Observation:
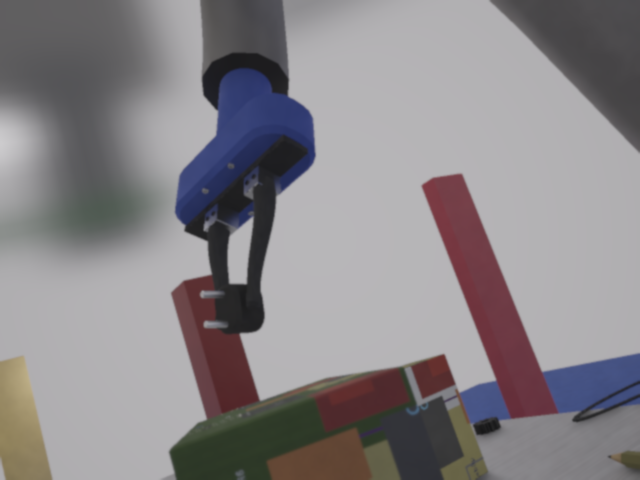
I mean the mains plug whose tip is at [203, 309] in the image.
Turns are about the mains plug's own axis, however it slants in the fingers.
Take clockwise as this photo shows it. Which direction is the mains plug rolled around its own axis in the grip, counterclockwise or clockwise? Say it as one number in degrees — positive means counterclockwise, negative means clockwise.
-13
